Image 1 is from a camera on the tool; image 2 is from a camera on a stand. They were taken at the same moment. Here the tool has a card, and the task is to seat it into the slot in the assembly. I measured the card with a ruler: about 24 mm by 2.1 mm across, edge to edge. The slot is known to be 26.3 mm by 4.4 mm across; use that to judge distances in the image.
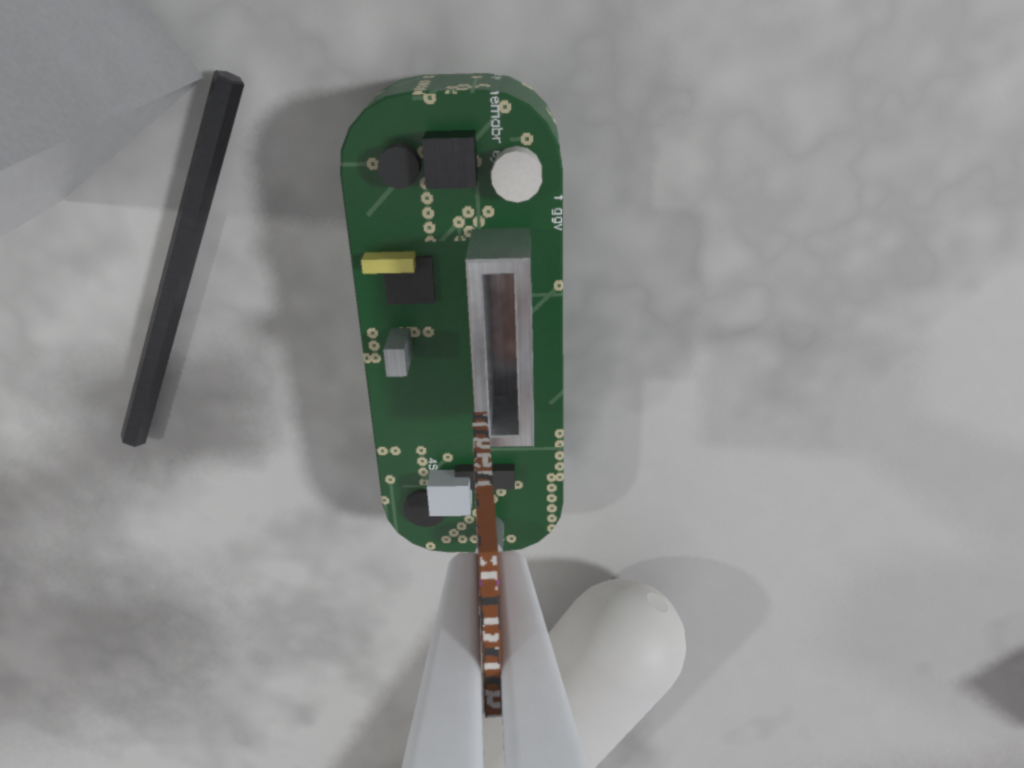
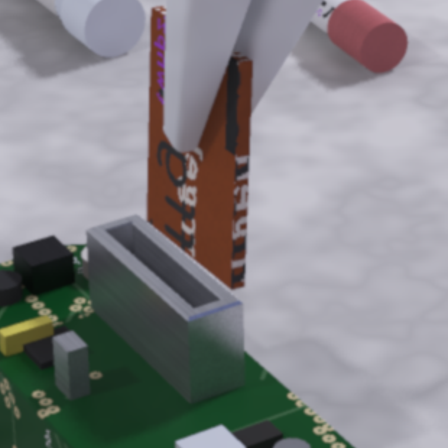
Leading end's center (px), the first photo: (482, 484)
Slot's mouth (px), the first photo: (501, 359)
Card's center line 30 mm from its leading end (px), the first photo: (490, 628)
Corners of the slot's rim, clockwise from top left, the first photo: (482, 275), (514, 274), (519, 435), (490, 436)
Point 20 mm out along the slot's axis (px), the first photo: (496, 431)
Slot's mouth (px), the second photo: (161, 263)
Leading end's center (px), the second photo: (194, 254)
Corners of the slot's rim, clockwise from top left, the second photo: (106, 229), (132, 222), (221, 298), (193, 307)
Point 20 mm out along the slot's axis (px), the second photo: (156, 139)
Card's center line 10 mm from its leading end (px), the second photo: (195, 186)
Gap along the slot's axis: 0.010 m
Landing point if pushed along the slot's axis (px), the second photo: (196, 315)
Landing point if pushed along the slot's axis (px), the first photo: (485, 448)
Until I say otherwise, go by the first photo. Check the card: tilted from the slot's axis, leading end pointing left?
Yes
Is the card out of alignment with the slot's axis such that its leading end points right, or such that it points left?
Left
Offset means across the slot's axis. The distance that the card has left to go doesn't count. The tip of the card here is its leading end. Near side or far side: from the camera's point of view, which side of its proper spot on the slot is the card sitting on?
Far side
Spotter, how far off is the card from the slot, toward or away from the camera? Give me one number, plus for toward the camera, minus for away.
-16 mm
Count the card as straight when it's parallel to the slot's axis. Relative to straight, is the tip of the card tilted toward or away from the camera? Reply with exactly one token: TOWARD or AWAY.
AWAY
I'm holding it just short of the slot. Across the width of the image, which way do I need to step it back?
To the right.
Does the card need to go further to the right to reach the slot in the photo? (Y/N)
Y
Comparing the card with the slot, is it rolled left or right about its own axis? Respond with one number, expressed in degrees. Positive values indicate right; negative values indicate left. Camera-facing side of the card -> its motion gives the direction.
1
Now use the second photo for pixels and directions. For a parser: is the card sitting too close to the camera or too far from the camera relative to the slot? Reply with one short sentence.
It is too close to the camera.
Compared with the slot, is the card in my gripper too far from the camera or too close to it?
It's too close to the camera.
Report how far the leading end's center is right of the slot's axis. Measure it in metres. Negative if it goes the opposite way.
0.005
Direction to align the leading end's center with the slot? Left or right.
Left
